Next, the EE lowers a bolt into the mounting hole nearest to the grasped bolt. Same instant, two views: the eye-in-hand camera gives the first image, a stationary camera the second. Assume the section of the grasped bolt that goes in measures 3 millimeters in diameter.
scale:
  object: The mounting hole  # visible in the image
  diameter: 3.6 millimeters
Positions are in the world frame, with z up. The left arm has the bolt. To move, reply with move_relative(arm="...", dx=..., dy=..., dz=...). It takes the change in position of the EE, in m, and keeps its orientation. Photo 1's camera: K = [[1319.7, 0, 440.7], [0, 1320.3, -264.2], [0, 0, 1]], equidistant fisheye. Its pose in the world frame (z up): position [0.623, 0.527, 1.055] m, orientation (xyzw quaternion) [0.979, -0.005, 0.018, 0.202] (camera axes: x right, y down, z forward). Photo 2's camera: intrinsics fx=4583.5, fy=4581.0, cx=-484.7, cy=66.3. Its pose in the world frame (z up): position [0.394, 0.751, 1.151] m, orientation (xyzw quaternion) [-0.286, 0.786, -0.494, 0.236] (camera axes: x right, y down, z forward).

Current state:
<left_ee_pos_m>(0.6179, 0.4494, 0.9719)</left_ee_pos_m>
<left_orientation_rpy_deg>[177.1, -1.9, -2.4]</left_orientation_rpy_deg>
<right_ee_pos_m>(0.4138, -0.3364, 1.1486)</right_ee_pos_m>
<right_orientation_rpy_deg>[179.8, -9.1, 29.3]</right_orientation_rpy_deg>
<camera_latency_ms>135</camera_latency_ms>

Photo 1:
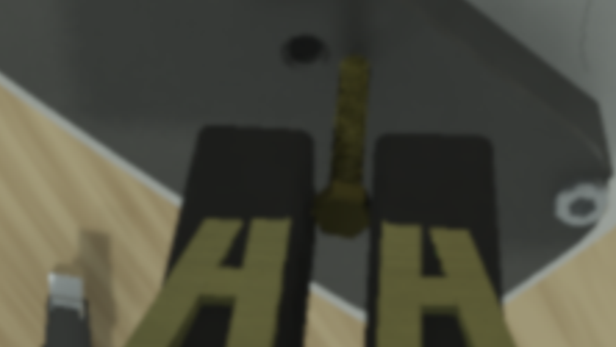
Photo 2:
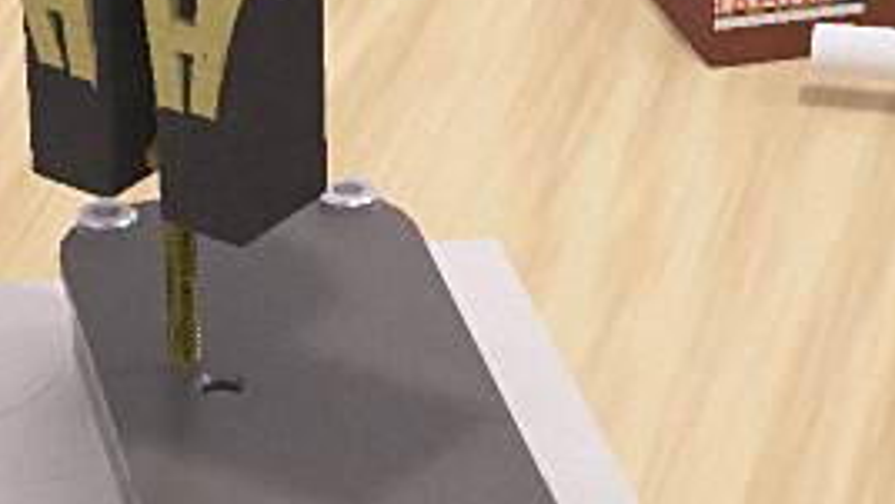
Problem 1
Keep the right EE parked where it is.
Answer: move_relative(arm="right", dx=0.0000, dy=0.0000, dz=0.0000)
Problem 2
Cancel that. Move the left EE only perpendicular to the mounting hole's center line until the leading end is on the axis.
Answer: move_relative(arm="left", dx=-0.0048, dy=0.0011, dz=0.0000)
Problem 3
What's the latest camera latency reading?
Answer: 135 ms
